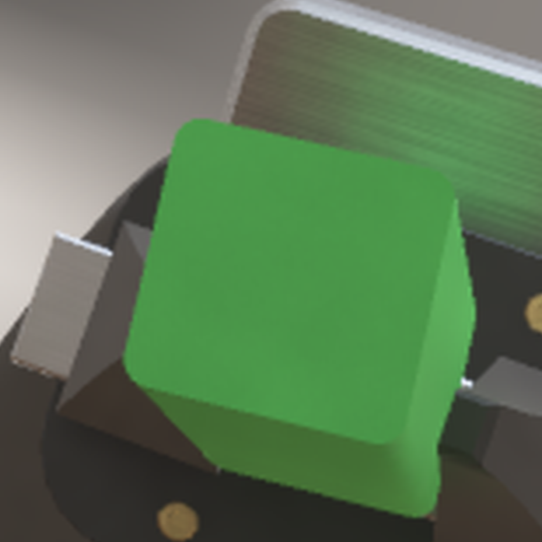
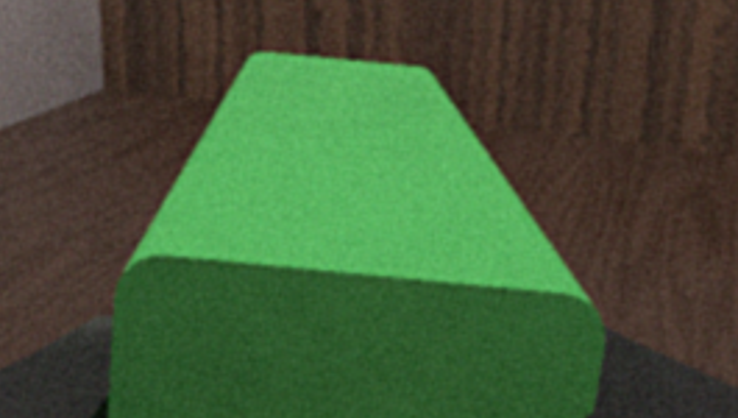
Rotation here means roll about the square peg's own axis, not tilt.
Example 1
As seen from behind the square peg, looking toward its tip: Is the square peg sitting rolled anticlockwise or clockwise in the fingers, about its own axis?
Clockwise
